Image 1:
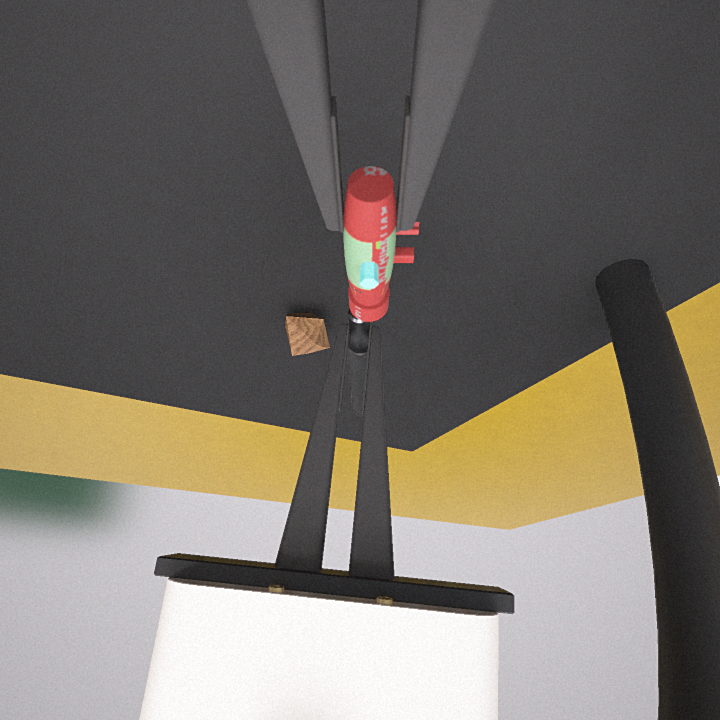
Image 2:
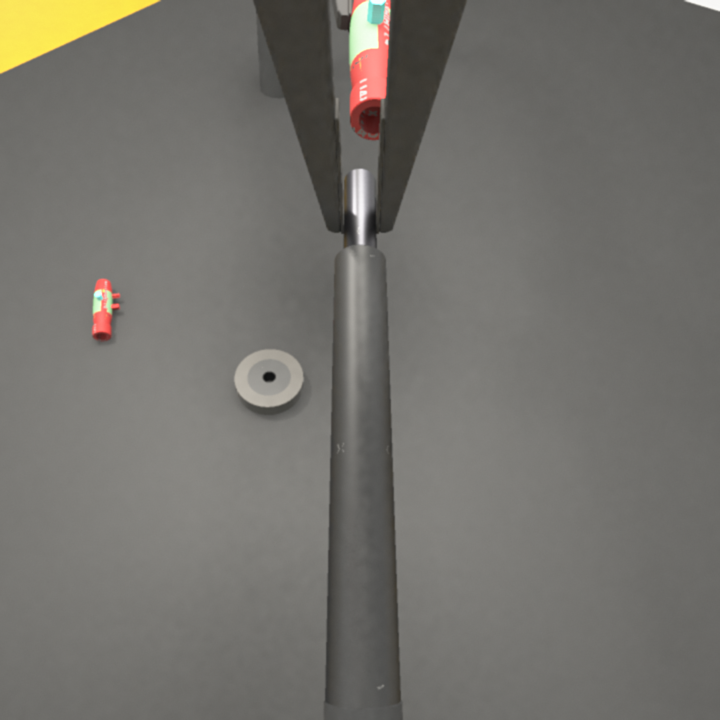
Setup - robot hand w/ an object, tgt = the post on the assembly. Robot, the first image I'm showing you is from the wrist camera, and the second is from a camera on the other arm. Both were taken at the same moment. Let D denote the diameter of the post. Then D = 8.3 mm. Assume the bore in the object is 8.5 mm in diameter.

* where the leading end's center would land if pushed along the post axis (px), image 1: (368, 325)
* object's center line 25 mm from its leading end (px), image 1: (369, 262)
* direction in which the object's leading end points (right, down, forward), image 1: [0.01, 0.38, 0.92]
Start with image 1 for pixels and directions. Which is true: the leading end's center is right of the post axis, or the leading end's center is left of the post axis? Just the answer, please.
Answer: right
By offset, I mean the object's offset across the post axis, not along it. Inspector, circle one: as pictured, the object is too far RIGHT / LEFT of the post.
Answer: Right
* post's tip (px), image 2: (359, 178)
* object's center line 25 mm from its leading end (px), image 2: (373, 62)
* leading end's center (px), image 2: (374, 120)
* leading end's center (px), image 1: (368, 304)
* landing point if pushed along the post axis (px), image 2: (375, 163)
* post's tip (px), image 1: (359, 311)
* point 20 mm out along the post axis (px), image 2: (359, 126)
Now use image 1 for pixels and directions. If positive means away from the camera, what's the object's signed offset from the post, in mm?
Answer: -5.6 mm
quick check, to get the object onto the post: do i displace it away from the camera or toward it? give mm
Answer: away from the camera, 5.6 mm
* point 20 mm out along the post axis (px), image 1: (358, 283)
